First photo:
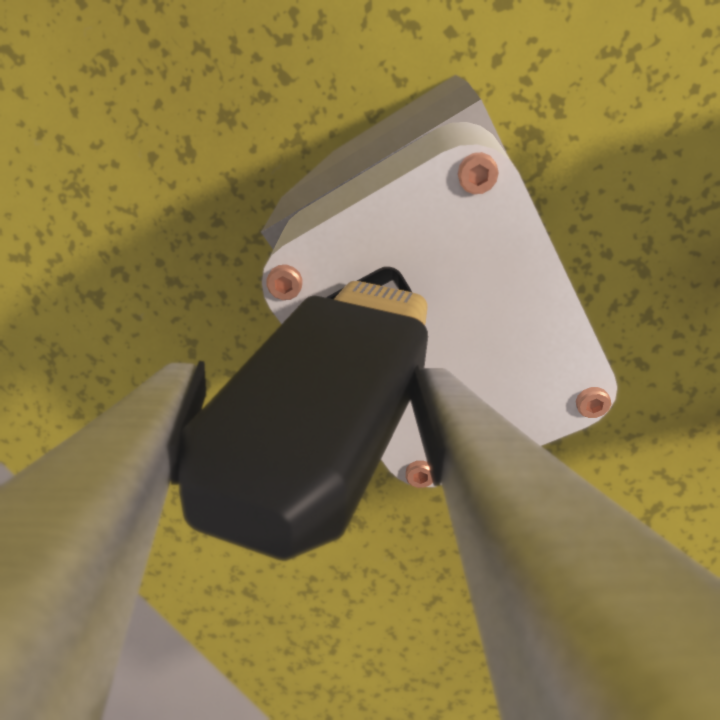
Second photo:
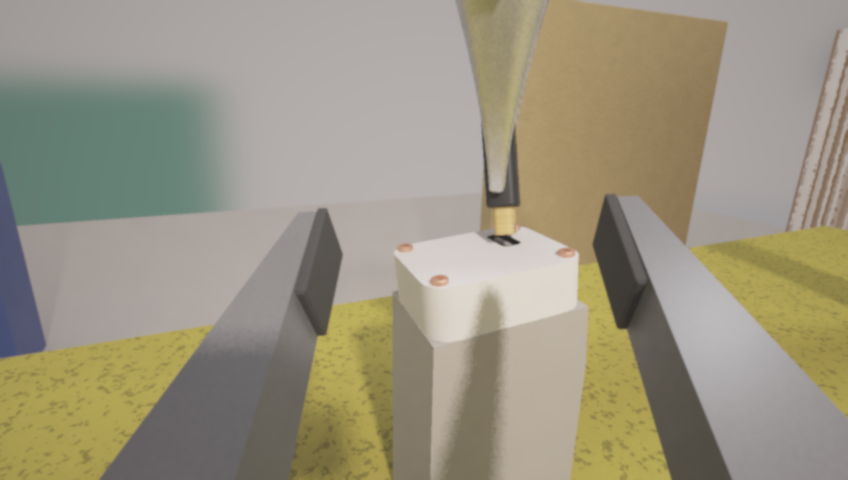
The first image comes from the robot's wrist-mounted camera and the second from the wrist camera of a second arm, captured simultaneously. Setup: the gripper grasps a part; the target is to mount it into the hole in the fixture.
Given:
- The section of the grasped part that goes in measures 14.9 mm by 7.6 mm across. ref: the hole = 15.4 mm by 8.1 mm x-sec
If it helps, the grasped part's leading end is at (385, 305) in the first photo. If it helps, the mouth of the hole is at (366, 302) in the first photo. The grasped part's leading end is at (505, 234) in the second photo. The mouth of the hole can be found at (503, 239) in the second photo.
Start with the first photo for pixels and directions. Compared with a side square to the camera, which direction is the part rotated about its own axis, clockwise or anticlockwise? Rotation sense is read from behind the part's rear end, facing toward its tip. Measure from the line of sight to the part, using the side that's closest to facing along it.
Anticlockwise
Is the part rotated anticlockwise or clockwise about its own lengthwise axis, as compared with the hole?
Clockwise
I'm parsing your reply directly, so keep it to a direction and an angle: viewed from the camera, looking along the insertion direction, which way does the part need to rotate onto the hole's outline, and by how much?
counterclockwise 34.5°
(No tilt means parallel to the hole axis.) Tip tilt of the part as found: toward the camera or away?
As found, the tip is tilted 4.3° toward the camera.
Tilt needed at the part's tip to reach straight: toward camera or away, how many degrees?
Away, 4.3°
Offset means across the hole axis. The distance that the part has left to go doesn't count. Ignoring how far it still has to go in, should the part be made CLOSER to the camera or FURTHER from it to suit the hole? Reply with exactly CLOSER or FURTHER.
FURTHER
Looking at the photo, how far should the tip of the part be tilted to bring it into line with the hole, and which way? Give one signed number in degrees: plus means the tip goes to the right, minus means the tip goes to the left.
-16.9°
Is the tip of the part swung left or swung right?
It's swung right.
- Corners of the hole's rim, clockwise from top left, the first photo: (318, 304), (392, 263), (415, 301), (341, 338)
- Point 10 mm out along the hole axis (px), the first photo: (363, 328)
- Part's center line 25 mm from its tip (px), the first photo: (329, 386)
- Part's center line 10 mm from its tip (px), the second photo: (504, 209)
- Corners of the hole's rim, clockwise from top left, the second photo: (485, 236), (502, 233), (522, 243), (504, 246)
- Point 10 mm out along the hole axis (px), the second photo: (502, 216)
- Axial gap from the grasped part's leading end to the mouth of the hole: 3.5 mm
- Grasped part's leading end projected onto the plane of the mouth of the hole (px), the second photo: (506, 242)
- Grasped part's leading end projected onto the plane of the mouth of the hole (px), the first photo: (385, 297)
